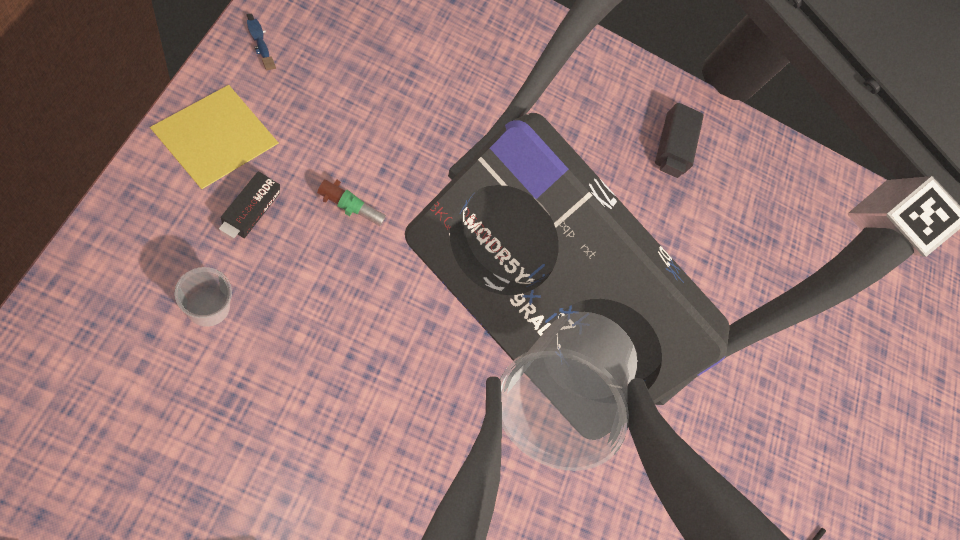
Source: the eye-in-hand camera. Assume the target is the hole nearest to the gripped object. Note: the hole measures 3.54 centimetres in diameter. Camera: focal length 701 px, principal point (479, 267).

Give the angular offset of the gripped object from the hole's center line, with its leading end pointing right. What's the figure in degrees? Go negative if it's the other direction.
0
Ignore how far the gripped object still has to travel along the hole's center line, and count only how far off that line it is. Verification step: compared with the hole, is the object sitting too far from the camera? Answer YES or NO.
NO
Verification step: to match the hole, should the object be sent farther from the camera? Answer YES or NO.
YES
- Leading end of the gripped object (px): (587, 356)
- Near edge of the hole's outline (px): (626, 305)
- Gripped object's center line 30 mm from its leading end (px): (560, 410)
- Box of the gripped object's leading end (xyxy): [541, 311, 637, 400]
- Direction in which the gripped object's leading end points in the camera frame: [0.37, -0.34, 0.87]
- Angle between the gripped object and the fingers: 21 degrees
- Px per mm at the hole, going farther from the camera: 2.9
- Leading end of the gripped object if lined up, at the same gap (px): (592, 373)
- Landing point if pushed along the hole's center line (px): (598, 336)
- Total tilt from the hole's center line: 1 degree
